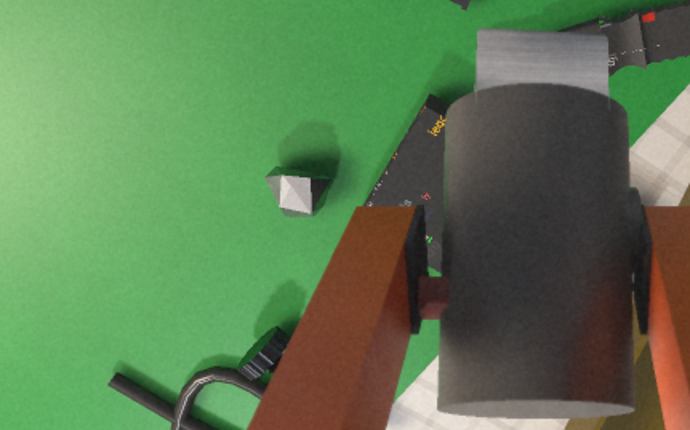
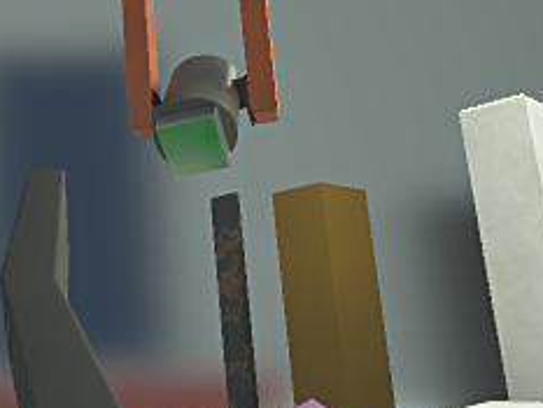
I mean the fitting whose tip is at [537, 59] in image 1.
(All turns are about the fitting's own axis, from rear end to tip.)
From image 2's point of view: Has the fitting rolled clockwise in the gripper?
No
